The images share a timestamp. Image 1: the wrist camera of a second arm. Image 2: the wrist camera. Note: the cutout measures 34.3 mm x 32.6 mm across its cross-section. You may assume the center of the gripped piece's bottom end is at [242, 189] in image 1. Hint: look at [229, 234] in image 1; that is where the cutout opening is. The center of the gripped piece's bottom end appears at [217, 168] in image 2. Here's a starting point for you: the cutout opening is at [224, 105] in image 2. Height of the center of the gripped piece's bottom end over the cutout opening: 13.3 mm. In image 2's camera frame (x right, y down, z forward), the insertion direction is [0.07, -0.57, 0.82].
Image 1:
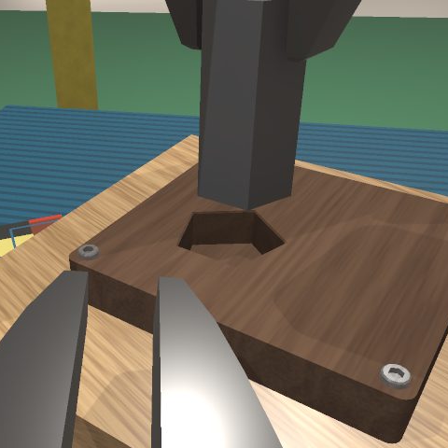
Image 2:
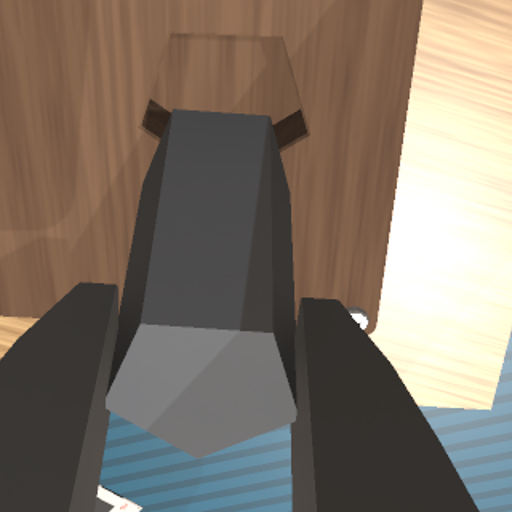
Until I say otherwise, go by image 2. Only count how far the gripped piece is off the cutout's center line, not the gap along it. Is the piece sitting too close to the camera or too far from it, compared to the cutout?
Too far

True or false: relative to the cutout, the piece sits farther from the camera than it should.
True

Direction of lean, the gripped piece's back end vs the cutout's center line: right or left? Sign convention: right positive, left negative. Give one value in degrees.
3

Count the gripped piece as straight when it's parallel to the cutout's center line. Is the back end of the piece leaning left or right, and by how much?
Right, 3°

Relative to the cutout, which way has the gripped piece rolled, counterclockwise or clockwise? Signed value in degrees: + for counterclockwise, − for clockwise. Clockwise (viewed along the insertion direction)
-3

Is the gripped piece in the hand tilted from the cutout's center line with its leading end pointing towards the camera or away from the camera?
Towards

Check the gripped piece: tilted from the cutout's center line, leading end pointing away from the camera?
No
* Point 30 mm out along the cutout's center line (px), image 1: [234, 149]
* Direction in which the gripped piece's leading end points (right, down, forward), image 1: [0.03, 0.87, 0.50]
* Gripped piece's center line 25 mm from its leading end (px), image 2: [212, 248]
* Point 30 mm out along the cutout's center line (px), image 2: [212, 180]
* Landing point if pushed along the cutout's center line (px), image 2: [222, 136]
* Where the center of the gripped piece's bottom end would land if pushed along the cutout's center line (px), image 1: [239, 225]

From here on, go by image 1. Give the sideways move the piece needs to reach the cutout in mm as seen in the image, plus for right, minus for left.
-3.3 mm

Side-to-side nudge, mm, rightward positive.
-3.3 mm

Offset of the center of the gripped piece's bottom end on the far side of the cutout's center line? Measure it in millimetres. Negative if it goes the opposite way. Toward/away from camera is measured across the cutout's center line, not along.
6.2
